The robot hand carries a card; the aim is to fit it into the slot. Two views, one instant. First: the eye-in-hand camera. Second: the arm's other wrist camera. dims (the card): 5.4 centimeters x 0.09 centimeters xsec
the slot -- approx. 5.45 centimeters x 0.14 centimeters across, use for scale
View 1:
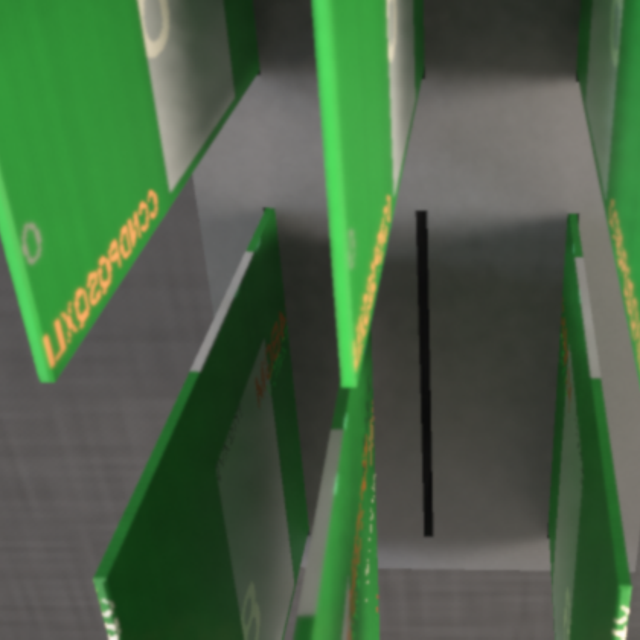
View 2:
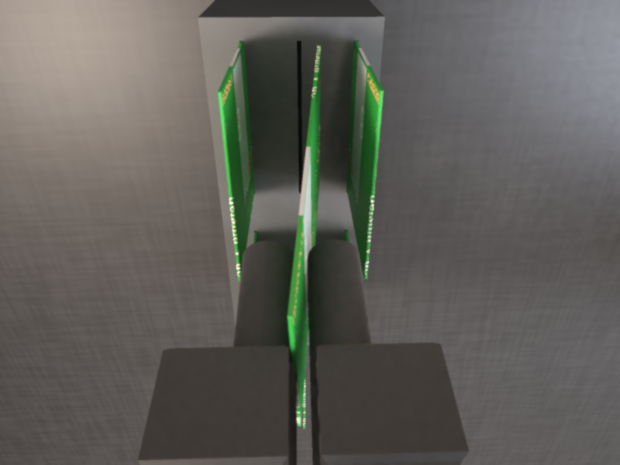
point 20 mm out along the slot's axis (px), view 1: (412, 508)
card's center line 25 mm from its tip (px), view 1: (361, 599)
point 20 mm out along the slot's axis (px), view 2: (300, 147)
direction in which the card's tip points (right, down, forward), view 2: [0.07, -0.77, 0.64]
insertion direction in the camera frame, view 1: [0.00, -0.46, 0.89]
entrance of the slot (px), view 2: (300, 124)
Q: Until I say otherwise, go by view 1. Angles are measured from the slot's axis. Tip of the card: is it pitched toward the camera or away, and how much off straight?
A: Away, 17°
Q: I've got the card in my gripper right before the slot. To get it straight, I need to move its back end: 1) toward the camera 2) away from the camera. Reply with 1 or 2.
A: 2
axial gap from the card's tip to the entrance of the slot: 10.5 mm
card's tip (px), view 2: (318, 124)
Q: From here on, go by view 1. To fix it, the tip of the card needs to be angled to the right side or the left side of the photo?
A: It needs to be angled to the right side.
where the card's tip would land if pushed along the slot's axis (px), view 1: (381, 412)
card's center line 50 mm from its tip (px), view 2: (307, 245)
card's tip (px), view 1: (371, 470)
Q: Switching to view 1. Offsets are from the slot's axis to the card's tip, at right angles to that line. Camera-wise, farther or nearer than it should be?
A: Farther
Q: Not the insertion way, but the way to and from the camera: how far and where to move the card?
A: 4.6 mm closer to the camera
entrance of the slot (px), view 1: (425, 390)
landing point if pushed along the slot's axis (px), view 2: (317, 113)
